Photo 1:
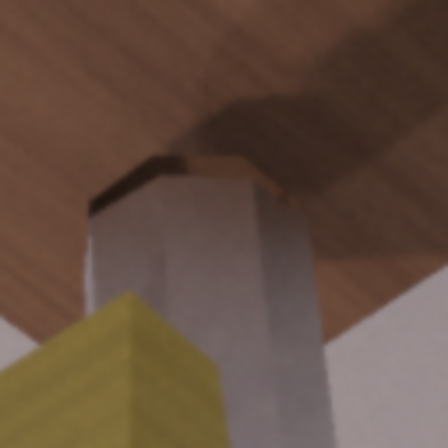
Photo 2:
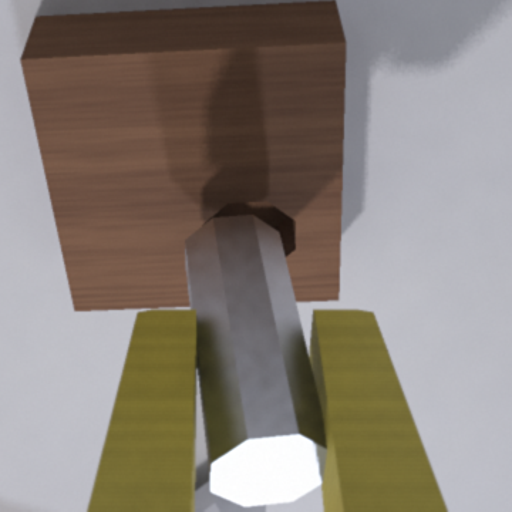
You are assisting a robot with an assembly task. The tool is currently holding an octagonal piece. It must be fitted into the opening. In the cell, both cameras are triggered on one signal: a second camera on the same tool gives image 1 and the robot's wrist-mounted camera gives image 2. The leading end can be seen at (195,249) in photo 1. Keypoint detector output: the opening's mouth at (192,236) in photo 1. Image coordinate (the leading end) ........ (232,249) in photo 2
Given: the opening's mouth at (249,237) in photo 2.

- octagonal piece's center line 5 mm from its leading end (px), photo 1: (200,322)
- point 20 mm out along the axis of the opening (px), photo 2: (255,359)
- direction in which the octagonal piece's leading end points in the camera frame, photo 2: [-0.11, -0.59, 0.80]
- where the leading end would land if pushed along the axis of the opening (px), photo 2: (231,225)
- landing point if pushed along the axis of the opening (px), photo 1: (193,195)

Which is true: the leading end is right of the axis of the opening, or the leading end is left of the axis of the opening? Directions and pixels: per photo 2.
left

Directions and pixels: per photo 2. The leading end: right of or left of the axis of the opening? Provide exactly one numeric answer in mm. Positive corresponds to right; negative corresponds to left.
-2.3

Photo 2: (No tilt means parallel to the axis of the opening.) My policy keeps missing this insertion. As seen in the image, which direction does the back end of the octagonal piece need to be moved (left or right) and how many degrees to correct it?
Left, 6 degrees

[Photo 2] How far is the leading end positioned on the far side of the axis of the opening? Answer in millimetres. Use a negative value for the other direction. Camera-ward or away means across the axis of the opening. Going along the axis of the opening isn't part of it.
-2.2

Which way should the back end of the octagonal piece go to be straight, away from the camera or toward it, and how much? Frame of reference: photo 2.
Toward the camera, 3 degrees.

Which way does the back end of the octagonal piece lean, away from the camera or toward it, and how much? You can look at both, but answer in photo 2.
Away from the camera, 3 degrees.

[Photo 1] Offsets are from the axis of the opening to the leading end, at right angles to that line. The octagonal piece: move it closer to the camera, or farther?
Farther

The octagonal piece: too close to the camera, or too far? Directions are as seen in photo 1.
Too close

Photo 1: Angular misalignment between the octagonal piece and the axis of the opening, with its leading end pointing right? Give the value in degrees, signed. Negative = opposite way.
-2

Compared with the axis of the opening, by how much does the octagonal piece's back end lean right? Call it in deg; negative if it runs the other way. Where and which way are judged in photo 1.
+2
